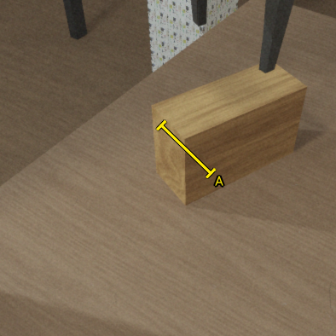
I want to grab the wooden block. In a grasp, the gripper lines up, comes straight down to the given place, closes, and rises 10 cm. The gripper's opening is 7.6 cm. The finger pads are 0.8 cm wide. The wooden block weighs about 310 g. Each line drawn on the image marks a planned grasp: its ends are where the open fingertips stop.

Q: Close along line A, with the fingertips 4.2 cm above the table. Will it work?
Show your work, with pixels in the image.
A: Open fingertips: (161, 125) and (210, 173)
Way in: clear.
The fingers overlap it by 3.7 cm from their tips.
Width at the pads: 5.0 cm
Once gripped, the pads press on it head-on.
Weight: about 310 g
Center of mass: (228, 131), 4.8 cm horizontally from the middle of where it's gripped
The pads can hold that.
Answer: Yes
